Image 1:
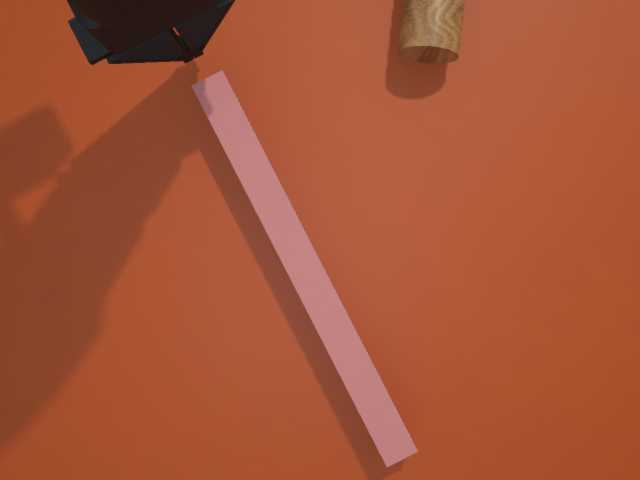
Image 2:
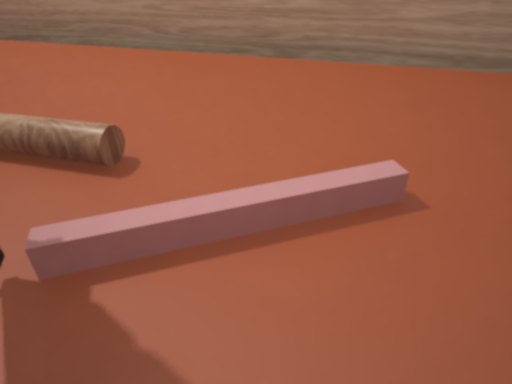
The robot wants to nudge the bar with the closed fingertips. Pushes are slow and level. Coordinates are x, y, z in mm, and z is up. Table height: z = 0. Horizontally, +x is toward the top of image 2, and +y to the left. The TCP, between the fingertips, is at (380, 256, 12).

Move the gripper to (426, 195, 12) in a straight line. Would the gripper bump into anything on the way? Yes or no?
Yes
